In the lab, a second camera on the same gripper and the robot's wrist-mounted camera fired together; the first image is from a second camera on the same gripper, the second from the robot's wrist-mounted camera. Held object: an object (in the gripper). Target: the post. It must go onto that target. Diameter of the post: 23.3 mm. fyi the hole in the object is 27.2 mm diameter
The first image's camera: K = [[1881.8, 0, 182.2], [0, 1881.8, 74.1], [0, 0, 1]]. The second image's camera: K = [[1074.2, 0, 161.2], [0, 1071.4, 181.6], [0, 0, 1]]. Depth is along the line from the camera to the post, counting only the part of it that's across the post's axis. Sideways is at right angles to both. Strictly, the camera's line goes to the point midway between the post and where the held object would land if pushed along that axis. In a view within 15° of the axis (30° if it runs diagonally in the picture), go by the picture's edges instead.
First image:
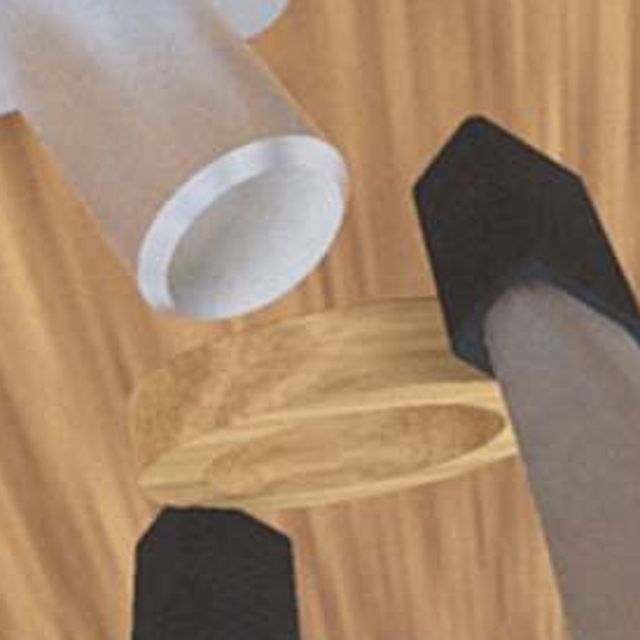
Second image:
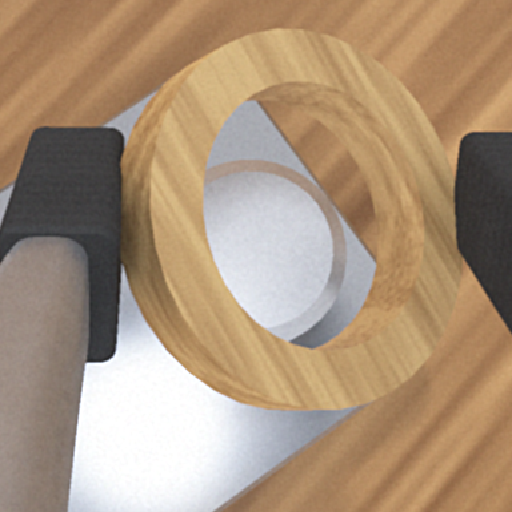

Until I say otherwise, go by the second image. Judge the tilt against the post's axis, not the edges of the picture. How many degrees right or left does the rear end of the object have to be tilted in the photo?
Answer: 28.1° left.

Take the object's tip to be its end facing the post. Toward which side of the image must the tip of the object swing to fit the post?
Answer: Right

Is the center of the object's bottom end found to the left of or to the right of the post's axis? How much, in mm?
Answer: right, 1.0 mm

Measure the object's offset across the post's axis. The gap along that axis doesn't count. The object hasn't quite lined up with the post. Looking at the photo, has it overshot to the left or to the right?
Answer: It has overshot to the right.

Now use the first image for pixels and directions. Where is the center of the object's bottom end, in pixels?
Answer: (338, 371)

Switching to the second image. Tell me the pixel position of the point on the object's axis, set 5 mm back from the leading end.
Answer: (305, 217)

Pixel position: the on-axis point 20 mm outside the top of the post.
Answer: (272, 217)

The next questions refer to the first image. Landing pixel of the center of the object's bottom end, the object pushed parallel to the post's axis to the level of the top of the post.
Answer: (249, 251)

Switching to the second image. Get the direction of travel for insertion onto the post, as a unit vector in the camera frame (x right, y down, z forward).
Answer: [-0.01, 0.22, 0.98]

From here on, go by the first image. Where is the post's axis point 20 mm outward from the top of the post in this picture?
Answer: (366, 392)

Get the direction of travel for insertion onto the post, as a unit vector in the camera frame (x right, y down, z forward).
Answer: [-0.46, -0.60, 0.65]

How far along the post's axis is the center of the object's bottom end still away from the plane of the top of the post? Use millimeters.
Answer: 16.4 mm

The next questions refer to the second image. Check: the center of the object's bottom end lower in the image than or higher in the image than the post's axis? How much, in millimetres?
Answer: lower, 0.1 mm

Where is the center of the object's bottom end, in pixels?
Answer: (277, 224)

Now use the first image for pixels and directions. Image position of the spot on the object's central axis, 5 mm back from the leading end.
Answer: (349, 425)

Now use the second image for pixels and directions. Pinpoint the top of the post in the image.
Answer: (253, 248)

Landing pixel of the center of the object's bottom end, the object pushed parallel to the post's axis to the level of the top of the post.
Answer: (261, 249)

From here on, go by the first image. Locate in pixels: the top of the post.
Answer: (255, 244)

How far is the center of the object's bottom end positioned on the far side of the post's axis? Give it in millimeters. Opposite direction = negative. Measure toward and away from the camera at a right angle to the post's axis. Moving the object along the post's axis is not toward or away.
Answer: +0.3

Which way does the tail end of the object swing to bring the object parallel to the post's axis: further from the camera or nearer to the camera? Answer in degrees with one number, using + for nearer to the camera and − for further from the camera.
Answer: +13.6

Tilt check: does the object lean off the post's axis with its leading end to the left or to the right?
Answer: right
